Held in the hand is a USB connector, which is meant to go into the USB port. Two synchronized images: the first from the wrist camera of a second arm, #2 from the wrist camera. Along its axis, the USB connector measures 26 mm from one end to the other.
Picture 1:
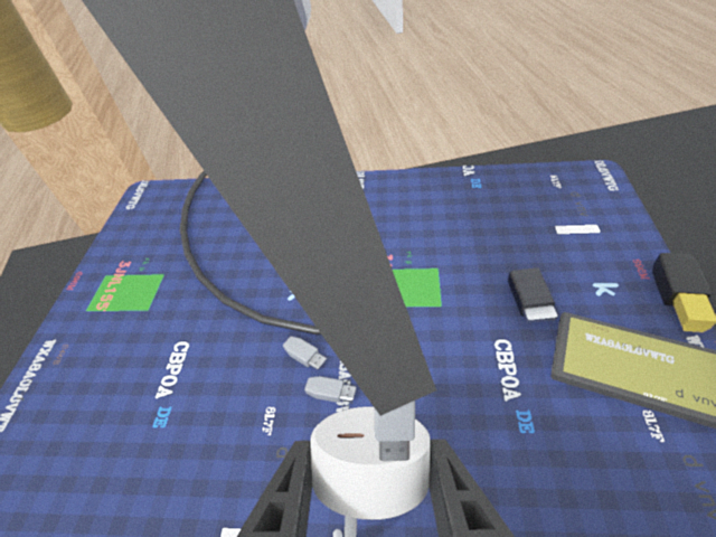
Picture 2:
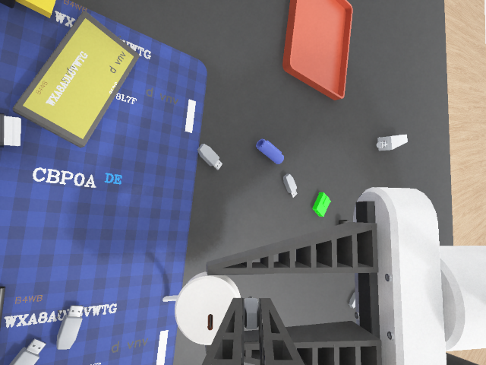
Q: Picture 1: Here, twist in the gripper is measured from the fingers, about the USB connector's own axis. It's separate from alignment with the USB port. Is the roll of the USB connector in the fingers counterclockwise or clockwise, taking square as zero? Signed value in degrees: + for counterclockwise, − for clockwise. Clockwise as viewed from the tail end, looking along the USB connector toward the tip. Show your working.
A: Across its tip, its midline runs from (379,459) to (409,458)
Square in the fingers, that would run from (379,459) to (409,458)
So it's rolled about 0°
So: 0
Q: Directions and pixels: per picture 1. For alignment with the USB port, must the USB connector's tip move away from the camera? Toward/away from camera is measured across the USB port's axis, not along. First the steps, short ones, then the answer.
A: Picture 1: tip at (394,459), USB port at (350,435)
Picture 2: tip at (250,303), USB port at (210,322)
Let g be the gap along the axis, d the offset away from picture 1's camera, and s the offset to the right in picture 1
s ≈ 12.7 mm
In picture 1 it looks -6.1 mm out along the axis: 0.87 g + 0.49 d - 0.02 s = -6.1
In picture 2 it looks 18.0 mm across the axis (right is positive): -0.96 d - 0.28 s = 18.0
Solving: g = 5.9 mm, d = -22.5 mm
So: yes
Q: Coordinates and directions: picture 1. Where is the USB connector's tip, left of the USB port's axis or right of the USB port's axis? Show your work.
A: Tip at (394,459), USB port at (350,435)
Gap along the axis ≈ 5.9 mm
Pushed straight in, it lands at (394,479)
Its miss has a component of 43.3 px right
Scale that way ≈ 3.41 px/mm
Offset = 43.3 / 3.41 = 12.7 mm
So: right
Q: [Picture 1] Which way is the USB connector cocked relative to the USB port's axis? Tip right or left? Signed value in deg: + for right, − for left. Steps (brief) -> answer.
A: Tip at (394,459)
10 mm back along its center line: (394,423)
If it were straight, that would be at (394,423)
The difference has a component of 0.4 px left
At about 3.82 px/mm, that's 0.4 / 3.82 = 0.1 mm
Its tail end leans asin(0.1 / 10) = 1° that way, so its tip points right
So: 1
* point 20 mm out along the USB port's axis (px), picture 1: (349,375)
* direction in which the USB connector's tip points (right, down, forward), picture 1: [0.02, 0.99, 0.15]
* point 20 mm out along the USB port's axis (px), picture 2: (205,336)
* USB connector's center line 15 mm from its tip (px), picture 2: (251,312)
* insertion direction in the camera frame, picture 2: [0.01, 0.11, 0.99]
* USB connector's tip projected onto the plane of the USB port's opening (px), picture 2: (250,300)
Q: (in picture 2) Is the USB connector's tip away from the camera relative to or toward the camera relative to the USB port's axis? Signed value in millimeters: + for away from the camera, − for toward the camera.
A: -15.3
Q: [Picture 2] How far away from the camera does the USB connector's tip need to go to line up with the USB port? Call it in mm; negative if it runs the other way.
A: 15.3
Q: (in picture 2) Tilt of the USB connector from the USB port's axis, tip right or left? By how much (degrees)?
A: 0 deg
